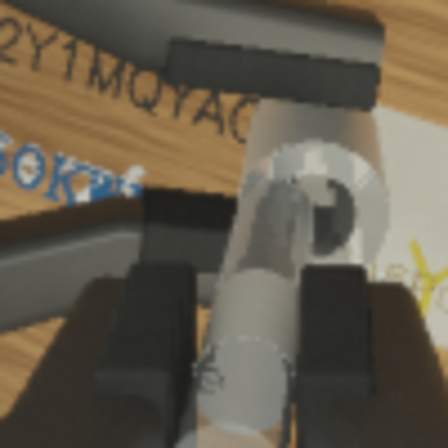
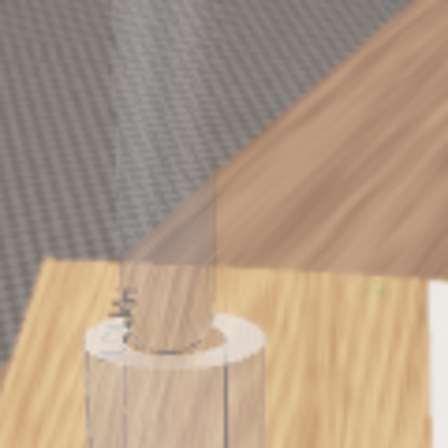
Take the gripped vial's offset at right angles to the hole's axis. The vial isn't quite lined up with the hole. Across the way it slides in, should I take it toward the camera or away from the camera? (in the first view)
away
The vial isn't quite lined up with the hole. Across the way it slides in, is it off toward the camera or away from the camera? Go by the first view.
toward
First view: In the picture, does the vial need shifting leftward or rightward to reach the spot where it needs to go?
It needs shifting rightward.
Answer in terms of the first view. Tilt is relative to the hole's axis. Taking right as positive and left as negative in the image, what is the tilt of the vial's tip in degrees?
2°
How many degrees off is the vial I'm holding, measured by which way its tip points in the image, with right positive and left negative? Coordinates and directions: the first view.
2°
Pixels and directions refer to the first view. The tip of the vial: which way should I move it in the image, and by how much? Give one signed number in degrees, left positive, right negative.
2°
